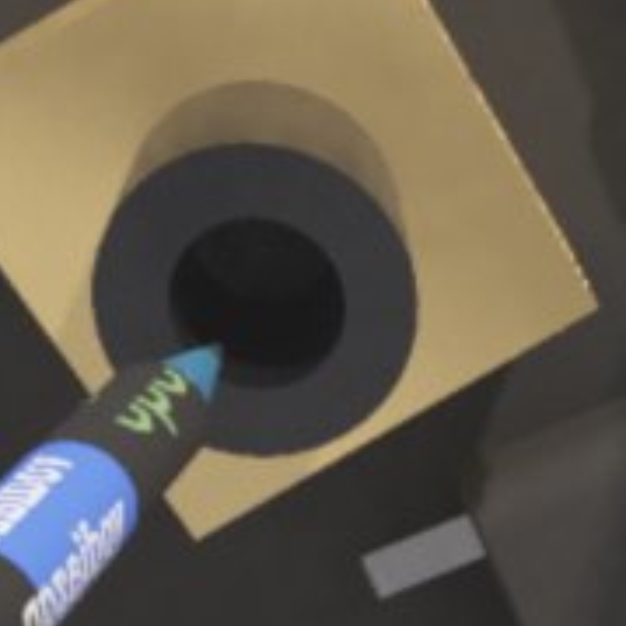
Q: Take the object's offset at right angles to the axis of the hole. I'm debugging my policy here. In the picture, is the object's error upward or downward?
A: Downward
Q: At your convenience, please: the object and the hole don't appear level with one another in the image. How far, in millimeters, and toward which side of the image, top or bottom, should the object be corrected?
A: Toward the top, 3 mm
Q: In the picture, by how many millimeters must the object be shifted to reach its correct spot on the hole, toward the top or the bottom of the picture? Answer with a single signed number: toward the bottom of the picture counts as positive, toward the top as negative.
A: -3 mm
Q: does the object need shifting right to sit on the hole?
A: yes
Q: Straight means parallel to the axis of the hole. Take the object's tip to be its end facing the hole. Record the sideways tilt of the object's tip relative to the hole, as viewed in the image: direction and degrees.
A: Right, 11°
